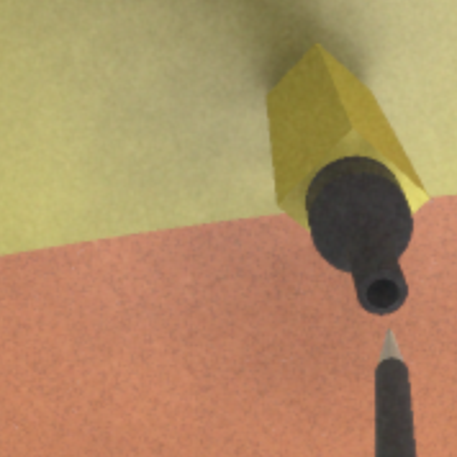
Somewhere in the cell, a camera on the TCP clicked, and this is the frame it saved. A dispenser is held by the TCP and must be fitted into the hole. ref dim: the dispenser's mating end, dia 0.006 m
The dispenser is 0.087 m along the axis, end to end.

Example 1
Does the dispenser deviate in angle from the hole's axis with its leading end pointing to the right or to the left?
Right
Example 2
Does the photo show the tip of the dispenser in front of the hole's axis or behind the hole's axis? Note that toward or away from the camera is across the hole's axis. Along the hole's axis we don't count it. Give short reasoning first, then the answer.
Leading end at [389, 331], hole at [382, 293]
Gap along the axis ≈ 10.1 mm
Pushed straight in, it lands at [382, 308]
Its miss has a component of 13.7 px away from the viewer
Scale that way ≈ 3.88 px/mm
Offset = 13.7 / 3.88 = 3.5 mm
=> Behind
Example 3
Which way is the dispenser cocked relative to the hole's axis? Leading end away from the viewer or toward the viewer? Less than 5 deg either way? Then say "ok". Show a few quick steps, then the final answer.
Leading end at [389, 331]
30 mm back along its center line: [393, 397]
If it were straight, that would be at [413, 415]
The difference has a component of 21.8 px toward the viewer
At about 4.33 px/mm, that's 21.8 / 4.33 = 5.0 mm
Its back end leans asin(5.0 / 30) = 10° that way, so its leading end points away from the viewer
=> Away
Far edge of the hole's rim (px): [387, 307]
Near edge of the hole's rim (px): [378, 279]
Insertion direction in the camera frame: [-0.05, -0.59, 0.81]
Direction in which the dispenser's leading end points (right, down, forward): [0.09, -0.48, 0.88]
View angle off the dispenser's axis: 23 deg
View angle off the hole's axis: 30 deg
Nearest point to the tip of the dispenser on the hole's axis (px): [390, 316]
